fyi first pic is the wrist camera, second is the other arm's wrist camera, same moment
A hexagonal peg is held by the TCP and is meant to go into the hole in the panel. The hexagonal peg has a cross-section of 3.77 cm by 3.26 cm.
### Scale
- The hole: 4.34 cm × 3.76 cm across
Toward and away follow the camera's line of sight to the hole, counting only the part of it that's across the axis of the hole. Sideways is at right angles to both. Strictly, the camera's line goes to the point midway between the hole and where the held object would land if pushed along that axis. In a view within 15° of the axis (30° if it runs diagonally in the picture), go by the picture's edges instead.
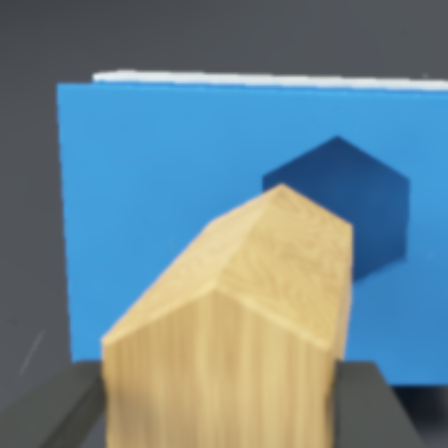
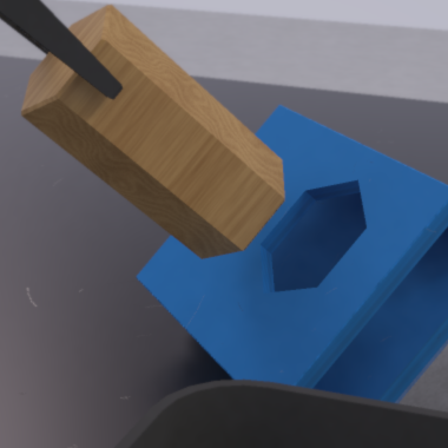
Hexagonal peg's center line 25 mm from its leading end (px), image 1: (265, 298)
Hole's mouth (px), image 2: (310, 236)
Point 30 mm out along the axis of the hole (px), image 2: (244, 176)
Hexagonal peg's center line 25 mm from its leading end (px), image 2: (184, 160)
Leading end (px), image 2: (243, 211)
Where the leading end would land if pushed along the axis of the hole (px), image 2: (277, 241)
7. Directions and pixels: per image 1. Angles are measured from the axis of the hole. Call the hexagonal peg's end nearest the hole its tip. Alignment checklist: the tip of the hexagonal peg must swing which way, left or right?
left
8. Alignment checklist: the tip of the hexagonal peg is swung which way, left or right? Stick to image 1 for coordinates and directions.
right
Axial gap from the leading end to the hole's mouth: 15.8 mm
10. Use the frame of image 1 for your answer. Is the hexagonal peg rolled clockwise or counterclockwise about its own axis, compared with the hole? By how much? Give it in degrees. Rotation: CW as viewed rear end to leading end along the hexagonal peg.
0 deg
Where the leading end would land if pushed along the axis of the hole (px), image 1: (287, 244)
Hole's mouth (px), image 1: (336, 219)
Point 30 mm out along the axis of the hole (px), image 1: (334, 250)
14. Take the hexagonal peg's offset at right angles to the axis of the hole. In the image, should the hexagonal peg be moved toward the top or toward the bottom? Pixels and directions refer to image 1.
Top
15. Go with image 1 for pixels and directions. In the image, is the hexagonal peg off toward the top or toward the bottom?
Bottom
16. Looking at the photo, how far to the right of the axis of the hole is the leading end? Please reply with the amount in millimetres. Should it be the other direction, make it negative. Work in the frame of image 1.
-12.5
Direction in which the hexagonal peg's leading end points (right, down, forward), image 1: [-0.02, -0.21, 0.98]
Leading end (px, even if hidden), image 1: (282, 261)
